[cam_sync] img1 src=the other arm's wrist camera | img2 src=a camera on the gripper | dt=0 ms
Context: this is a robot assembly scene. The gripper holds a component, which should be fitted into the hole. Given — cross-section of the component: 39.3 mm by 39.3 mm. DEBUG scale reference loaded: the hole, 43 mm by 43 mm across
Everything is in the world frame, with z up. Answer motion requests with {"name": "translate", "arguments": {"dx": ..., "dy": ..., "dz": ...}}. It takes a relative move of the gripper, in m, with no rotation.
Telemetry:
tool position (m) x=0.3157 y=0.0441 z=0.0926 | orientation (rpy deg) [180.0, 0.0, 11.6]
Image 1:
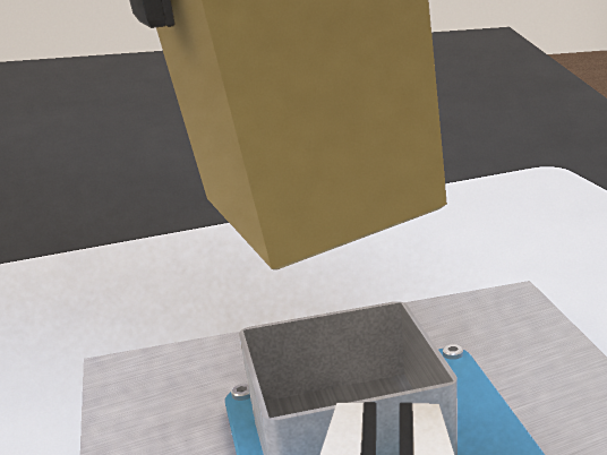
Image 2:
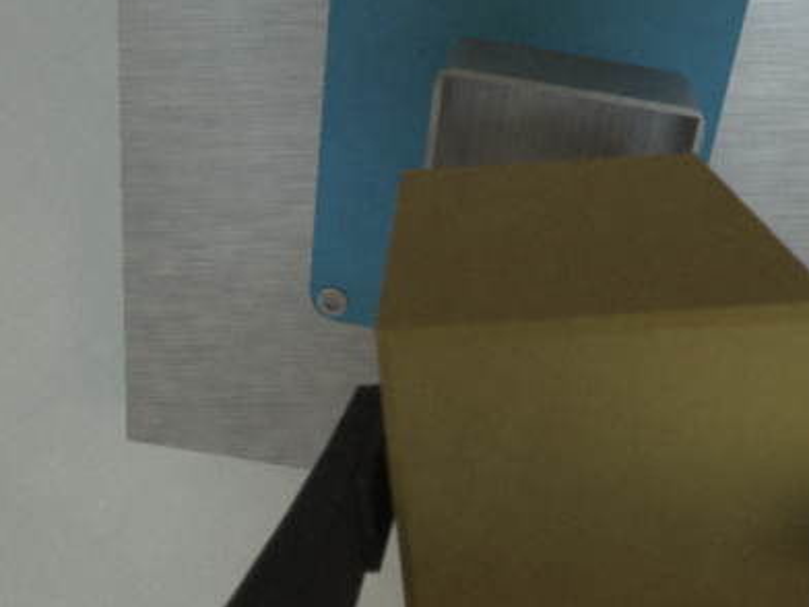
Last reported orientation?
[180.0, 0.0, 11.6]

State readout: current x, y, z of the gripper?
x=0.3157 y=0.0441 z=0.0926

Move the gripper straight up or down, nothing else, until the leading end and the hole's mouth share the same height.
{"name": "translate", "arguments": {"dx": 0.0000, "dy": 0.0000, "dz": -0.0381}}
